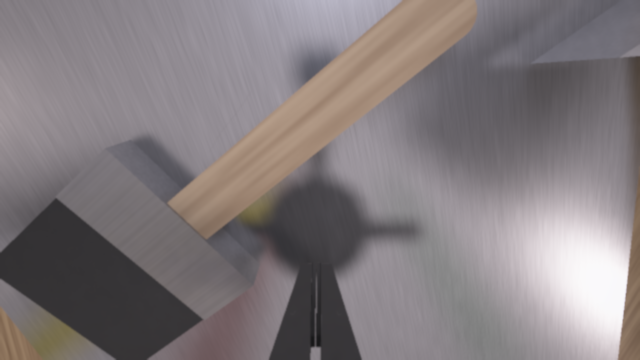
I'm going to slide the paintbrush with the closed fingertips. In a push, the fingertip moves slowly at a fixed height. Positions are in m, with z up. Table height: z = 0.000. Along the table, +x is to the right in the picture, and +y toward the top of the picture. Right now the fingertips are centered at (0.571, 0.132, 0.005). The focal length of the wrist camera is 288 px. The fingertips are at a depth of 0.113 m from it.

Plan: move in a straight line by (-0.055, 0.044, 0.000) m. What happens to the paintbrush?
It slides, and turns counterclockwise by about 25° (seen from above).
